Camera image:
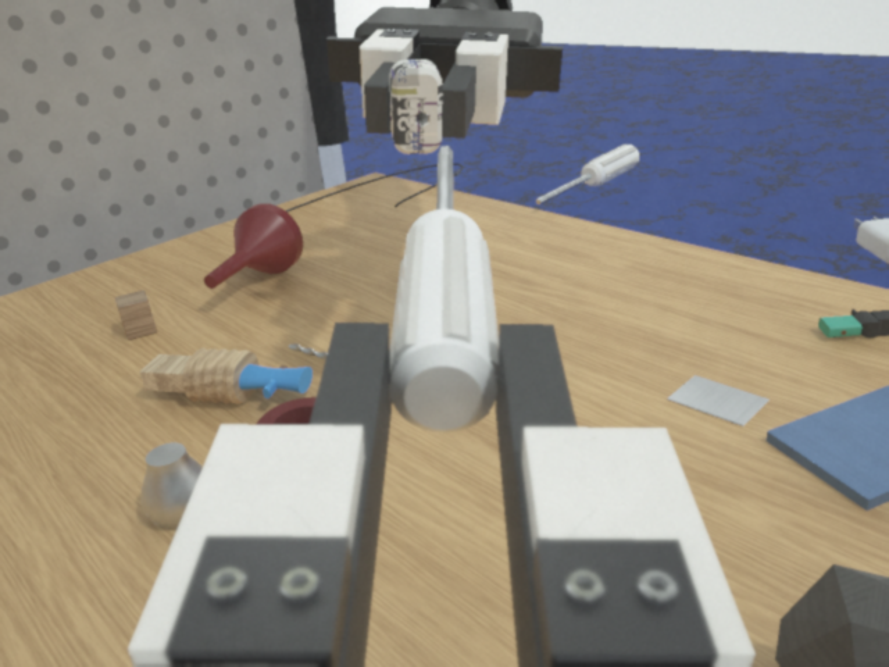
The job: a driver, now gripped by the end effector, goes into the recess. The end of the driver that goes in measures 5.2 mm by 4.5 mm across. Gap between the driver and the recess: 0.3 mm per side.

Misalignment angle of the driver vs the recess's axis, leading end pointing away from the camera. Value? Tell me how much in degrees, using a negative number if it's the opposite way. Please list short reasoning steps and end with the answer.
If it were straight, the driver would be seen about 21° from end-on
It's seen about 17° from end-on
Its tail end leans 21 - 17 = 4° toward the camera, so its leading end points away from the camera
=> 4

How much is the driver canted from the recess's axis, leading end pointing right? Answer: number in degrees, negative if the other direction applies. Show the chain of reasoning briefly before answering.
Leading end at (445, 152)
50 mm back along its center line: (445, 203)
If it were straight, that would be at (466, 208)
The difference has a component of 18.5 px left
At about 3.33 px/mm, that's 18.5 / 3.33 = 5.6 mm
Its tail end leans asin(5.6 / 50) = 6° that way, so its leading end points right
=> 6

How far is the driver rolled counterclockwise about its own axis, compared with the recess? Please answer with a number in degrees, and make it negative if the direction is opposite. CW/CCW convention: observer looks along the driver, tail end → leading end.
-22

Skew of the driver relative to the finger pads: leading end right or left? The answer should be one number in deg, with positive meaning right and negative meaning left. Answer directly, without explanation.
0

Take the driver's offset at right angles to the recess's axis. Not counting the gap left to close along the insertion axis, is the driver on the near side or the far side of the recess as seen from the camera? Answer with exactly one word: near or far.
near

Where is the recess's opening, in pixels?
(422, 119)

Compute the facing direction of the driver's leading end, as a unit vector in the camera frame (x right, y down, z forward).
[0.00, -0.51, 0.86]

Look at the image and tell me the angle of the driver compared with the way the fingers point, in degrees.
0°

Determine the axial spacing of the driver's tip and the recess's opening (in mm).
48.0 mm

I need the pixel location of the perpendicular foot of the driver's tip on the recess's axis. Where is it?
(435, 159)

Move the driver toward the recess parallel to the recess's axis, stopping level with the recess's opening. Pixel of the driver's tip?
(430, 112)
